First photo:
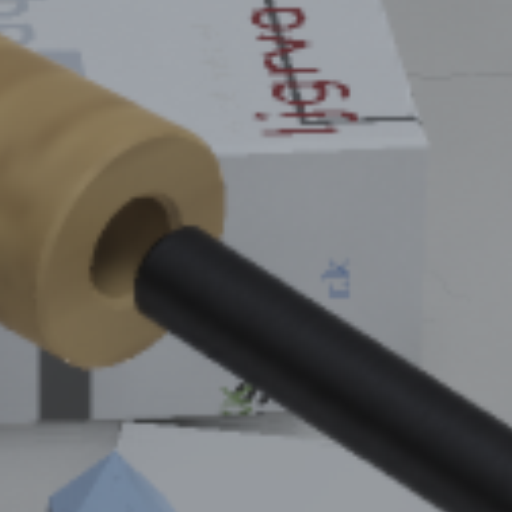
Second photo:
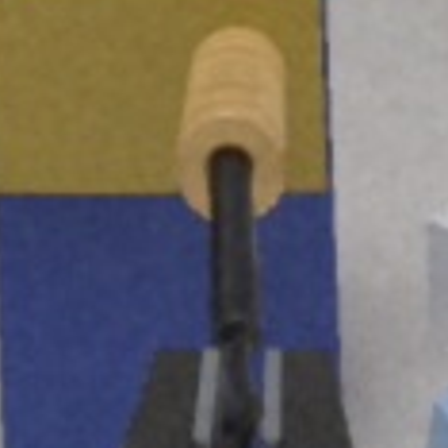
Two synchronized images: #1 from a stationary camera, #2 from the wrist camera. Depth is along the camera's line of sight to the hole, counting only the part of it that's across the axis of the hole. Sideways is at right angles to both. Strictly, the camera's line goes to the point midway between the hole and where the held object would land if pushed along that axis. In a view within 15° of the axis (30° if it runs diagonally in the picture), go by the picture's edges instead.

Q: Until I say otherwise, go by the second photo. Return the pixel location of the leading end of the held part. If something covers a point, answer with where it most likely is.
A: (229, 176)

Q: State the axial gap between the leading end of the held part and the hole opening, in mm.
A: 2.2 mm

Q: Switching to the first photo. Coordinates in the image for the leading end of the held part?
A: (162, 266)

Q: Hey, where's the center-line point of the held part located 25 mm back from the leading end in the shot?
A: (487, 476)

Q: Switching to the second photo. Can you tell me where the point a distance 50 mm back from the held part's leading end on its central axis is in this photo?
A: (240, 428)

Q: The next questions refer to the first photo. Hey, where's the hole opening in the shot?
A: (136, 250)

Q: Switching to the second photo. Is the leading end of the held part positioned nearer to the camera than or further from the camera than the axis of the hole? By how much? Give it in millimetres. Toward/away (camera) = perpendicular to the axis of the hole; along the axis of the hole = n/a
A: Further, 0.1 mm

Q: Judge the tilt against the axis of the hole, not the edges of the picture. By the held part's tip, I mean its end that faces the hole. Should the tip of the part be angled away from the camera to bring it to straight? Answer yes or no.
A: yes

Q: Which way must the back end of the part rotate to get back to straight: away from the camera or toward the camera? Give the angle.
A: Toward the camera, 8°

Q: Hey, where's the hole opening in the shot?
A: (230, 169)

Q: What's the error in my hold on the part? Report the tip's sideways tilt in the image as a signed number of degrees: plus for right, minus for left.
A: -4°

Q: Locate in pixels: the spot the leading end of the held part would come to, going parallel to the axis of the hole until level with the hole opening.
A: (230, 169)

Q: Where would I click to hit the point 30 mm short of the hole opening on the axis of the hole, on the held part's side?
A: (221, 269)

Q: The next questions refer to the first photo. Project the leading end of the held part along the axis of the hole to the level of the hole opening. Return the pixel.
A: (136, 252)
